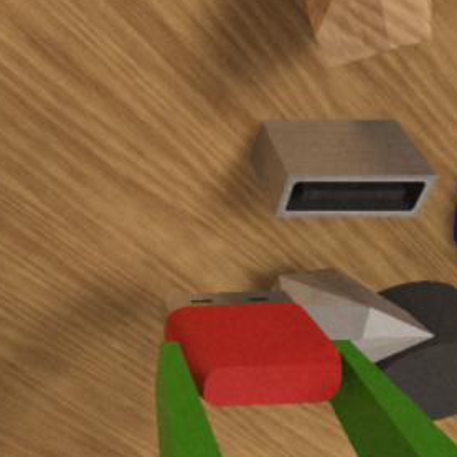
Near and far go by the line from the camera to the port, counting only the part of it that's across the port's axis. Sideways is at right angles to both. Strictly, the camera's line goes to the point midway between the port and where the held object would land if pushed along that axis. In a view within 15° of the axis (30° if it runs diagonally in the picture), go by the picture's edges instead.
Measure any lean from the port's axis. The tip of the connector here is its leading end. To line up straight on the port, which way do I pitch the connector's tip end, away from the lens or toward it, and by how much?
Toward the lens, 12°
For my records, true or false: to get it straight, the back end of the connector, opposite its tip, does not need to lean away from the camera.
False
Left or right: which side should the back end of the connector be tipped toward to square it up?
Left
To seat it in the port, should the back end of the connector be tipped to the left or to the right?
left
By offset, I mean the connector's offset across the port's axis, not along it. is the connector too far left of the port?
yes
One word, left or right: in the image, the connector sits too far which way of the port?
left
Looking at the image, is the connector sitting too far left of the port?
Yes
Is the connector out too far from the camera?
Yes
